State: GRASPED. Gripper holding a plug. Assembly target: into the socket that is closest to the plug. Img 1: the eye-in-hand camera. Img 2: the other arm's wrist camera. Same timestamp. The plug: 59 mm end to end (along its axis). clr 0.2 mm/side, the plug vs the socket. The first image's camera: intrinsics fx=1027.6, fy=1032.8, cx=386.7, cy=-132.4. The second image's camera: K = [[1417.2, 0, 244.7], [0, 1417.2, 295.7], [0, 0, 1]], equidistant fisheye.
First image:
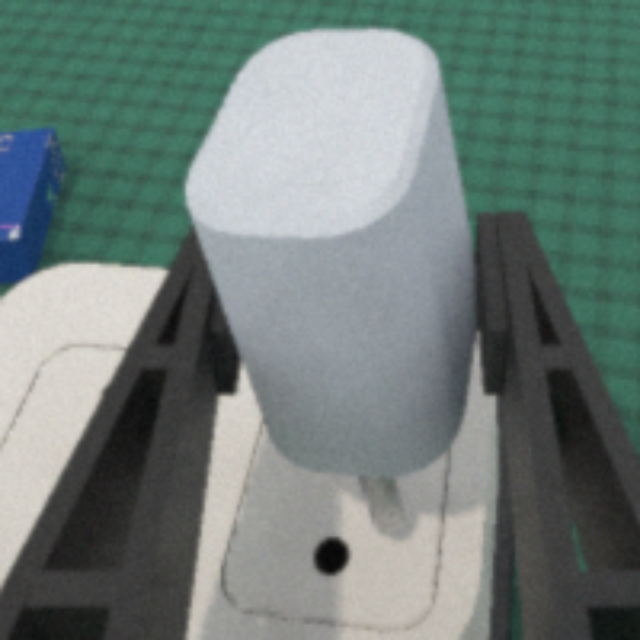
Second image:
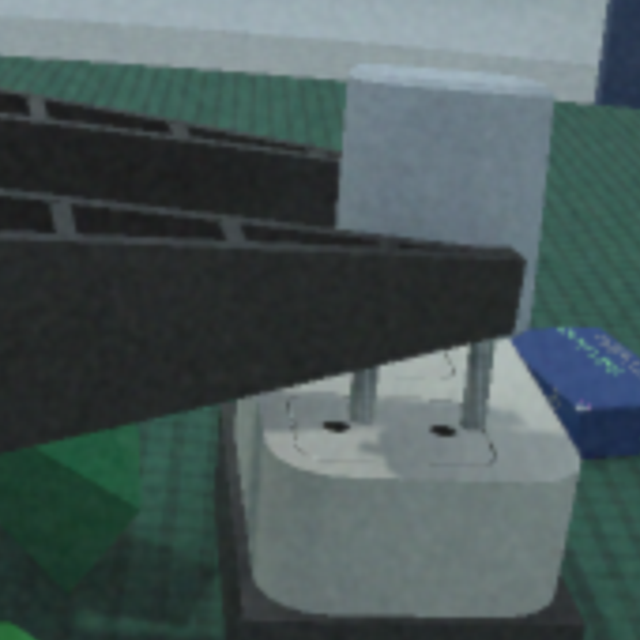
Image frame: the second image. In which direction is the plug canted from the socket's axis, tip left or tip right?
right
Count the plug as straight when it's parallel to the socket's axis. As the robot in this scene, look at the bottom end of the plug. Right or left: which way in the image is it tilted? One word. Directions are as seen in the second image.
right
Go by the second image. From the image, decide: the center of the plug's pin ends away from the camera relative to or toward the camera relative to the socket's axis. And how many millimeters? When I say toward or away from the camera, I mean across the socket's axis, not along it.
7.1 mm toward
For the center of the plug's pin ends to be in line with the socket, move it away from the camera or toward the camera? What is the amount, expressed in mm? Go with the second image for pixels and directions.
7.1 mm away
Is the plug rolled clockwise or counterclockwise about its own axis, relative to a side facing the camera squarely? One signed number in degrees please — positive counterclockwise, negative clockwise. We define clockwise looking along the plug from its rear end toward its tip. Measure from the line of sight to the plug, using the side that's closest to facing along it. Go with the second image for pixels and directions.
9
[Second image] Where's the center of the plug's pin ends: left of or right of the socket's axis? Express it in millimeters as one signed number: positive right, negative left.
4.4
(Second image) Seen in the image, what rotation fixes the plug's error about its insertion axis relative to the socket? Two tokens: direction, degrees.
anticlockwise 3
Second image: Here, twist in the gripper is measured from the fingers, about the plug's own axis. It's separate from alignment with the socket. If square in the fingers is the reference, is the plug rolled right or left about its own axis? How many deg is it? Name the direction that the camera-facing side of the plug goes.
12 degrees left
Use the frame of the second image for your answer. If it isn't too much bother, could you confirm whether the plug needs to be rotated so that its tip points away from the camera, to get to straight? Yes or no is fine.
Yes
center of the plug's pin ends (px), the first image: [403, 448]
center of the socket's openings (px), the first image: [345, 482]
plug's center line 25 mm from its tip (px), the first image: [370, 321]
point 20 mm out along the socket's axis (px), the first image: [331, 386]
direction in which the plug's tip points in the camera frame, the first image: [0.17, 0.88, 0.45]
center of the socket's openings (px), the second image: [390, 428]
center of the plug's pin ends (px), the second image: [416, 425]
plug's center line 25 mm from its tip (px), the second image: [431, 280]
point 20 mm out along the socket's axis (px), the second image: [403, 321]
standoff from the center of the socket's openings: 4.5 mm
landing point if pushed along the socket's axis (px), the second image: [413, 449]
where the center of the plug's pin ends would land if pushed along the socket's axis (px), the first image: [405, 468]
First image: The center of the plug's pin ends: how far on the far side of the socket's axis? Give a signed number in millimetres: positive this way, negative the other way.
0.4
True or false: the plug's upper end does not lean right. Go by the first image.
true
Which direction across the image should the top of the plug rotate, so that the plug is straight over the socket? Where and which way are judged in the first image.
Right
